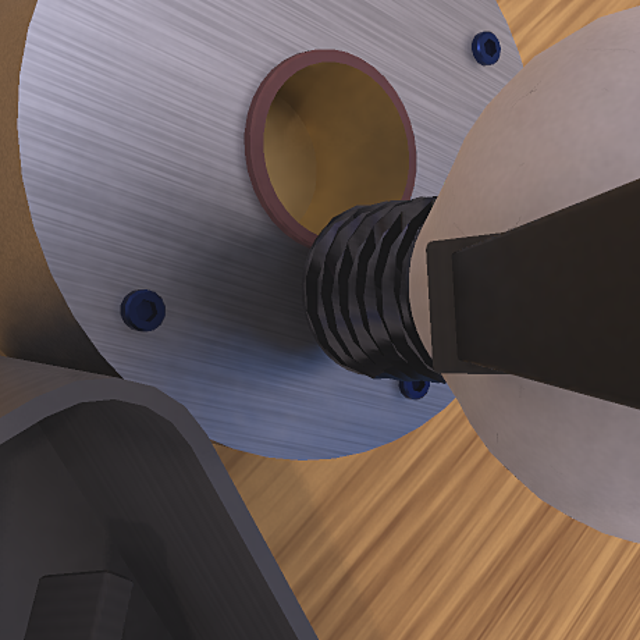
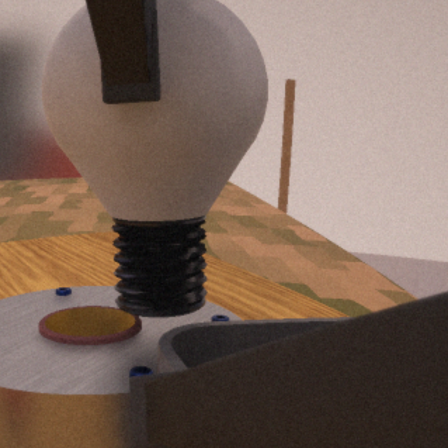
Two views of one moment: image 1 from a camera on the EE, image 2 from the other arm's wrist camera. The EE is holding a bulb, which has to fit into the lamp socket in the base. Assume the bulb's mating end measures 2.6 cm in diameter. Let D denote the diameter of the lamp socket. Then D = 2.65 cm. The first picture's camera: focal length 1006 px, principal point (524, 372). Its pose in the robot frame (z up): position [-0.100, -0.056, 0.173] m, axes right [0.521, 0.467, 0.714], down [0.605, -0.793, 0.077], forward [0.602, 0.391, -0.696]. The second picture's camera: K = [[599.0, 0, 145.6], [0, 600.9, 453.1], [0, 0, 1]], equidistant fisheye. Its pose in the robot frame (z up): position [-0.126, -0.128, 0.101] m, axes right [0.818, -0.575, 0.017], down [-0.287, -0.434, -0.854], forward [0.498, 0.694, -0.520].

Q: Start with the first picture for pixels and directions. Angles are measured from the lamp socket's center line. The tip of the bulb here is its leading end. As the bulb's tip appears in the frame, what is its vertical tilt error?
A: Tip tilted down
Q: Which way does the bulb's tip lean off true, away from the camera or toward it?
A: Away
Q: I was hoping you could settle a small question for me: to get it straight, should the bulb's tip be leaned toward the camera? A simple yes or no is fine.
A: Yes
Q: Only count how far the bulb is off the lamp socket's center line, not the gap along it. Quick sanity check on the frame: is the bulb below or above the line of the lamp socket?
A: Below
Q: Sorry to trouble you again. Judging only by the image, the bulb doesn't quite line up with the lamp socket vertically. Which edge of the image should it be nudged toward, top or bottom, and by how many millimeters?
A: Top, 20.9 mm
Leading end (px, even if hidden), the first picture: (372, 292)
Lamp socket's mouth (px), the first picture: (340, 152)
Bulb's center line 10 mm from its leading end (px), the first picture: (413, 290)
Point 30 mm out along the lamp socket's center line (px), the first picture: (475, 135)
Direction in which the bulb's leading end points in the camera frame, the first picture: [-0.69, -0.04, 0.72]
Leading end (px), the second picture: (161, 303)
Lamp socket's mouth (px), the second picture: (90, 320)
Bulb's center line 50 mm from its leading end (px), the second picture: (156, 123)
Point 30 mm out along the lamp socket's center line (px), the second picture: (88, 219)
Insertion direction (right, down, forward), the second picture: [-0.02, 0.85, 0.52]
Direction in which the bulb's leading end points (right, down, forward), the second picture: [0.03, 0.84, 0.54]
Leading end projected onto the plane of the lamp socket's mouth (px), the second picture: (160, 326)
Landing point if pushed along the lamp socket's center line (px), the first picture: (345, 291)
